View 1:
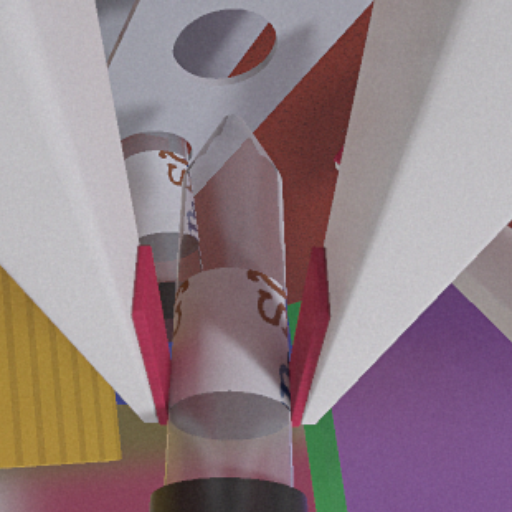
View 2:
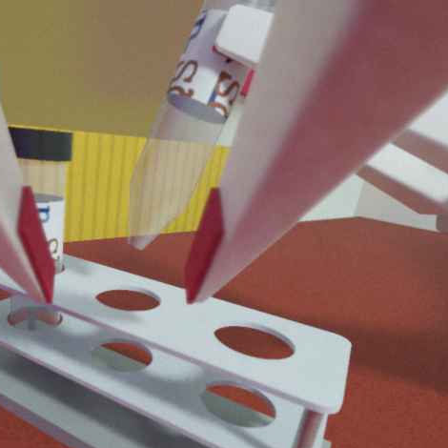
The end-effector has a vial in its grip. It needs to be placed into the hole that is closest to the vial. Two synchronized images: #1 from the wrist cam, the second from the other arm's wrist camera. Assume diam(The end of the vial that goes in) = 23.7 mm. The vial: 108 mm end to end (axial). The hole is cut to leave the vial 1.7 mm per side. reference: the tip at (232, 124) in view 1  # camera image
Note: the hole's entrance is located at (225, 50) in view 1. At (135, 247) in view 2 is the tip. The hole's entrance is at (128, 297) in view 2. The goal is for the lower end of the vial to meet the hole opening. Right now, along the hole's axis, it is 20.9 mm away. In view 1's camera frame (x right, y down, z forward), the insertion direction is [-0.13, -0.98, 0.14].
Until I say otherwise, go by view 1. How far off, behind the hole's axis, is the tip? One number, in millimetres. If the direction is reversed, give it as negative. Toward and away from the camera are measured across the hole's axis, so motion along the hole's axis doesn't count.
-0.6

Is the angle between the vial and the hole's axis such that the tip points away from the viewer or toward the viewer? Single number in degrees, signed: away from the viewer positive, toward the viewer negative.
18

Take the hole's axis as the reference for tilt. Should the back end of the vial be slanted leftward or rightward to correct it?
It should be slanted rightward.

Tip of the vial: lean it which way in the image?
Left

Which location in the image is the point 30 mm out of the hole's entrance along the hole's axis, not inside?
(240, 158)

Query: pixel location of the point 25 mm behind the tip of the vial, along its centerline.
(231, 200)

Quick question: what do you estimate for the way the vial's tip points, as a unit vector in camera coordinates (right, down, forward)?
[0.02, -0.90, 0.43]

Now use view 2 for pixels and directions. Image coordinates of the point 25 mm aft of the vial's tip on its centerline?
(162, 185)

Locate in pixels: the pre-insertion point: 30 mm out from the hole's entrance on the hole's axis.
(136, 224)

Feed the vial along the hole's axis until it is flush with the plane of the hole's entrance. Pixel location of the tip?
(129, 296)

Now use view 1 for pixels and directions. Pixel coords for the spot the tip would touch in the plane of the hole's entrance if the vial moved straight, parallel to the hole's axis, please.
(222, 49)
